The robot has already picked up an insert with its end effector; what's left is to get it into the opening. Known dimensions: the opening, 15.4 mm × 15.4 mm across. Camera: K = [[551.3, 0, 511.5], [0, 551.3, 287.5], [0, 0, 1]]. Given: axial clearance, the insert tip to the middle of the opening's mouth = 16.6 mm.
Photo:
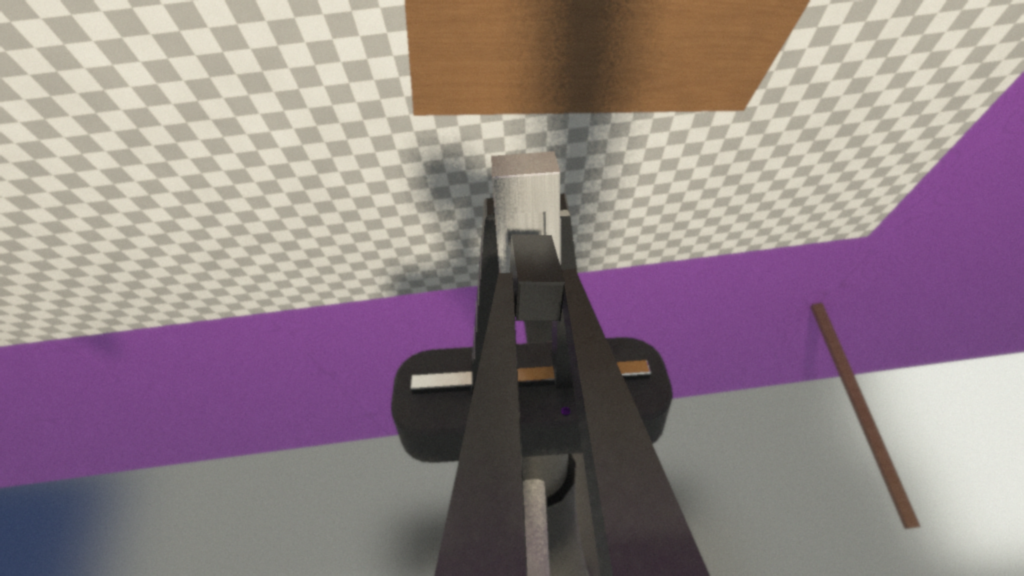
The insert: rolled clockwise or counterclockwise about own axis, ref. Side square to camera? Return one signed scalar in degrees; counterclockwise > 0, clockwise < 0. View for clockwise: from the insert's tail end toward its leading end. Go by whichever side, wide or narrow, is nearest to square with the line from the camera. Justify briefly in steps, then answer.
Across its leading end, its midline runs from (512, 251) to (547, 252)
Square to the camera, that would run from (512, 255) to (547, 248)
So it's rolled about 14° clockwise
So: -14

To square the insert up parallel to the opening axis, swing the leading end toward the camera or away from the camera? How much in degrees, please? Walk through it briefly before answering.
If it were straight, the insert would be seen about 32° from end-on
It's seen about 28° from end-on
Its tail end leans 32 - 28 = 4° toward the camera, so its leading end points away from the camera
So: Toward, 4 degrees

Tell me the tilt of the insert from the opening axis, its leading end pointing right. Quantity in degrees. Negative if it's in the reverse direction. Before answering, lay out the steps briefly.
Leading end at (530, 251)
30 mm back along its center line: (538, 294)
If it were straight, that would be at (536, 300)
The difference has a component of 2.6 px right
At about 3.08 px/mm, that's 2.6 / 3.08 = 0.8 mm
Its tail end leans asin(0.8 / 30) = 2° that way, so its leading end points left
So: -2

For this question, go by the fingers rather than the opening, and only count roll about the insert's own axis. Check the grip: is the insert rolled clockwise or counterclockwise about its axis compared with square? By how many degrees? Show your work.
Across its leading end, its midline runs from (512, 251) to (547, 252)
Square in the fingers, that would run from (512, 253) to (547, 250)
So it's rolled about 6° clockwise
So: Clockwise, 6 degrees

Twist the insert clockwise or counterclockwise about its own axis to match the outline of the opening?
Counterclockwise
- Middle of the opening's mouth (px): (526, 230)
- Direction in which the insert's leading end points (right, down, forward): [-0.06, -0.51, 0.86]
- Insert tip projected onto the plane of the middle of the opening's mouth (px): (527, 229)
